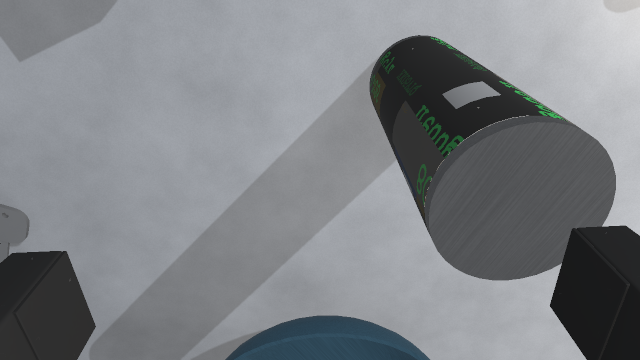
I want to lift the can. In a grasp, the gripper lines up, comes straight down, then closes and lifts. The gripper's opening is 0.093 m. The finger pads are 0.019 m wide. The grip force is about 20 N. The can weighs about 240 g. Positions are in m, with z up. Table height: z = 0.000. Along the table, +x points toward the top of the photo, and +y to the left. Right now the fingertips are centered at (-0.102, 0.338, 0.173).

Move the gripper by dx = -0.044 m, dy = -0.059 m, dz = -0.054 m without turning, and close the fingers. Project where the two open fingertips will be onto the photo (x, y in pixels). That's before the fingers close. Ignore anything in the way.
(351, 275) and (610, 263)

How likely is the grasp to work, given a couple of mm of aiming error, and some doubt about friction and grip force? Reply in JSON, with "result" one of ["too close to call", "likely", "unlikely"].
{"result": "unlikely"}

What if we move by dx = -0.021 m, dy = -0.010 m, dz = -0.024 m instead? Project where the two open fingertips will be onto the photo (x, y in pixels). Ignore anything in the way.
(182, 286) and (529, 271)

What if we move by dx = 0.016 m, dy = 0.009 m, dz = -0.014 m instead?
(48, 183) and (499, 163)

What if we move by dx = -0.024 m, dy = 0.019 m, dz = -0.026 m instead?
(81, 292) and (420, 276)
